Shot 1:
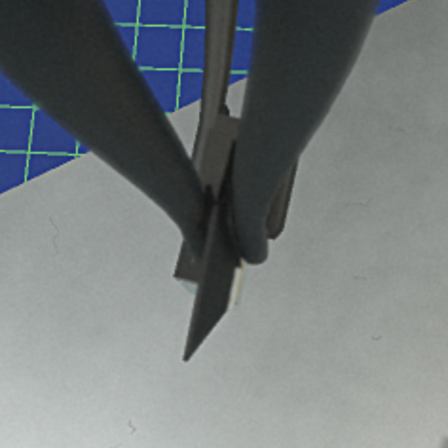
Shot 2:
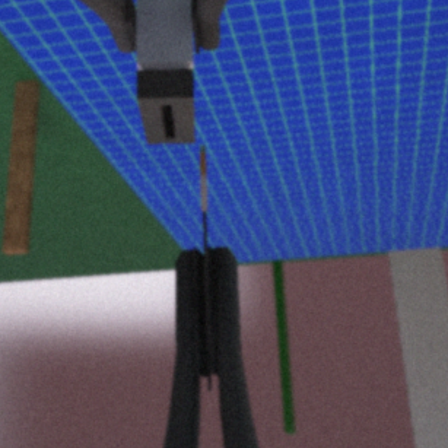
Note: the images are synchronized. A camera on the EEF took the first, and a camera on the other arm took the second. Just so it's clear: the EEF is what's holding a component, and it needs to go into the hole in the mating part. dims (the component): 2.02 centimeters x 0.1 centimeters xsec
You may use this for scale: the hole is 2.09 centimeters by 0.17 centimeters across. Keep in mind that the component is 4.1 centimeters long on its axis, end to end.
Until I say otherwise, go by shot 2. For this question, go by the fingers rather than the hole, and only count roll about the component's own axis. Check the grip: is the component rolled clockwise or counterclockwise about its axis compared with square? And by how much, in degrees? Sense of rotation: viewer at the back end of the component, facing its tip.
14° clockwise

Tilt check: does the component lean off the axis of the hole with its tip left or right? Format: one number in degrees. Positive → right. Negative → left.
-1

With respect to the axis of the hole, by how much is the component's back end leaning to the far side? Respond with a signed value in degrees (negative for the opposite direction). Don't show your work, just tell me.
18

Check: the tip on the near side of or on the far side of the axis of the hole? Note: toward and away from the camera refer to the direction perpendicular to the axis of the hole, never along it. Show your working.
Shot 2: tip at [202, 148], hole at [168, 123]
Shot 1: tip at [247, 238], hole at [222, 200]
Let g be the gap along the axis, d the offset away from shot 2's camera, and s the offset to the right in shot 2
s ≈ 6.1 mm
In shot 2 it looks 4.7 mm out along the axis: 0.96 g + 0.28 d - 0.01 s = 4.7
In shot 1 it looks -7.2 mm out along the axis: 0.23 g - 0.74 d - 0.63 s = -7.2
Solving: g = 3.3 mm, d = 5.6 mm
Answer: far side
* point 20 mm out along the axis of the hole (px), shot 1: [208, 172]
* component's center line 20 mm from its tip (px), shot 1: [227, 258]
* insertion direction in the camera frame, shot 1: [0.08, 0.12, 0.99]
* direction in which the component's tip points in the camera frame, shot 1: [0.15, -0.19, 0.97]
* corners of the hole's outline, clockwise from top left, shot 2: [161, 105], [171, 105], [175, 138], [166, 138]
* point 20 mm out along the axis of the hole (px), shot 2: [170, 235]
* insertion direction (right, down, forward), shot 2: [-0.01, -0.94, 0.33]
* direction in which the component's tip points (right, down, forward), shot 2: [-0.03, -1.00, 0.01]
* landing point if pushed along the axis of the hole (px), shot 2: [202, 131]
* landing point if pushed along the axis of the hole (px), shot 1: [248, 241]

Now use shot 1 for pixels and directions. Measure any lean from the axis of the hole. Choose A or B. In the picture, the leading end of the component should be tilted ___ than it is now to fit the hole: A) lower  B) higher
A

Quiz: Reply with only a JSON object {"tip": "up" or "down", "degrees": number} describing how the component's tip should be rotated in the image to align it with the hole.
{"tip": "down", "degrees": 18}
